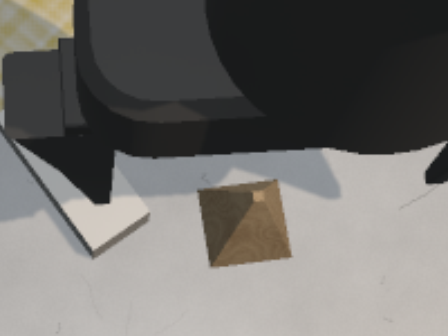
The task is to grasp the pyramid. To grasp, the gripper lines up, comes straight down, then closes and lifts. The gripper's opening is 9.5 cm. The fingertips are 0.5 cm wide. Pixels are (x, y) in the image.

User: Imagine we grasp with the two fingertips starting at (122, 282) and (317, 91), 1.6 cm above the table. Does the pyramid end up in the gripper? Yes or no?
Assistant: No
